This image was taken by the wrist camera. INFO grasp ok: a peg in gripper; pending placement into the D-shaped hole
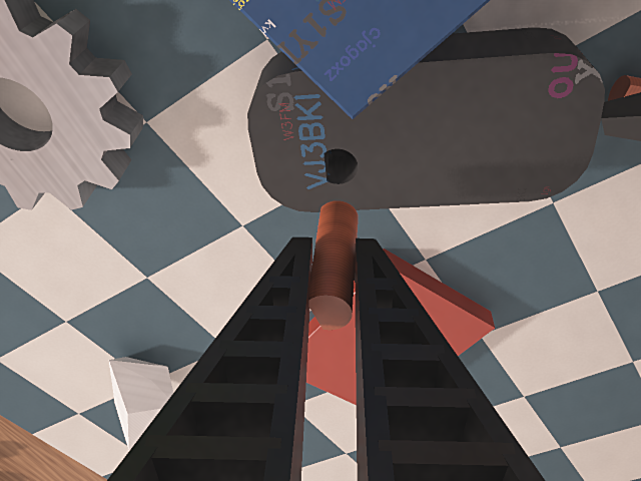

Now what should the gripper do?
Twist the peg 18° clockwise, as seen from its rear end. Shift the peg 0.7 mm to the left and 4.2 mm toward the viewer. Then guide it straight in.
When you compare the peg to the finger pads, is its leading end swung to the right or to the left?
Right
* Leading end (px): [338, 217]
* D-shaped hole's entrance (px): [337, 166]
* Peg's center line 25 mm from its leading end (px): [328, 307]
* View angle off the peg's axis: 36°
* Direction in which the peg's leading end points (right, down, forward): [0.08, -0.62, 0.78]
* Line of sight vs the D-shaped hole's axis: 31°
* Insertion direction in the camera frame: [0.04, -0.63, 0.78]
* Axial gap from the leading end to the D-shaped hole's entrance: 12.2 mm
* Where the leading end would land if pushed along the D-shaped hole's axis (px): [339, 184]
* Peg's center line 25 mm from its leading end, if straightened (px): [333, 307]
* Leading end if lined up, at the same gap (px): [335, 199]
